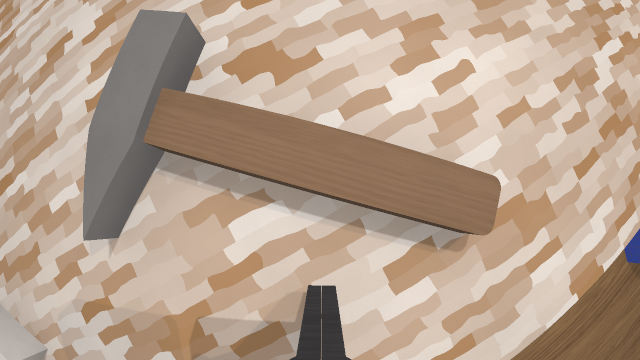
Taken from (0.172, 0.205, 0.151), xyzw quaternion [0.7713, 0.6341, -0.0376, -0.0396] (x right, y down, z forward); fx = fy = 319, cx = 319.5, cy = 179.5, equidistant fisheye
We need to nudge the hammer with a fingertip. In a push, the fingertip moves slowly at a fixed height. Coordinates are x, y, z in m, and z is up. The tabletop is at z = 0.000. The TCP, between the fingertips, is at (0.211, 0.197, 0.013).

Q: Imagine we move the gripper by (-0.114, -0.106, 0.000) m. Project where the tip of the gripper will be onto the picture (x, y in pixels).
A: (94, 113)

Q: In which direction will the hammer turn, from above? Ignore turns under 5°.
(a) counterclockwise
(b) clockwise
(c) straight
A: b

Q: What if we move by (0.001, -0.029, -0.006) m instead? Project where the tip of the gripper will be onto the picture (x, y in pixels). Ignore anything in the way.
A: (260, 311)

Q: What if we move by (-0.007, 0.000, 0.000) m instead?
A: (318, 287)

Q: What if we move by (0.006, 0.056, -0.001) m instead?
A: (443, 286)
